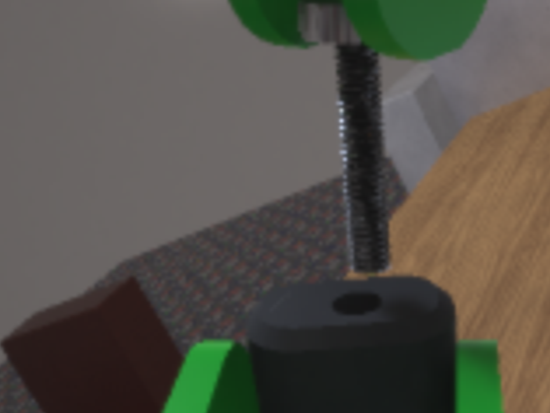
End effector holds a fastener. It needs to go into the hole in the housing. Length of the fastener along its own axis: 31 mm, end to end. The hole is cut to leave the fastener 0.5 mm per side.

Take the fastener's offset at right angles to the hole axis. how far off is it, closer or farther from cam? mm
farther, 2.1 mm
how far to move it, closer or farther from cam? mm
closer, 2.1 mm
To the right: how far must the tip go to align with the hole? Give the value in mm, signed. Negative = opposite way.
-2.0
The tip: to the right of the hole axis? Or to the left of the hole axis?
right
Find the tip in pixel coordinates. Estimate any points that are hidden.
[370, 266]
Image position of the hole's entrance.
[357, 303]
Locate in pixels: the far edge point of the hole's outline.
[356, 292]
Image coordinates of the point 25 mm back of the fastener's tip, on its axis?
[357, 53]
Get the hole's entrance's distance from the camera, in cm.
10.9 cm
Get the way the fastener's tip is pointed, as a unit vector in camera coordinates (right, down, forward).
[0.01, 0.94, 0.34]
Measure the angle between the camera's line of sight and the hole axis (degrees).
63 deg
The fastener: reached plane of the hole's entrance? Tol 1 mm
no
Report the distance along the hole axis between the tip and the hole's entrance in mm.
3.5 mm
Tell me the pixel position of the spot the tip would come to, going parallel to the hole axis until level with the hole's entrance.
[373, 293]
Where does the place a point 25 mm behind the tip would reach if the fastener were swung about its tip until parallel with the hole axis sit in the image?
[352, 53]
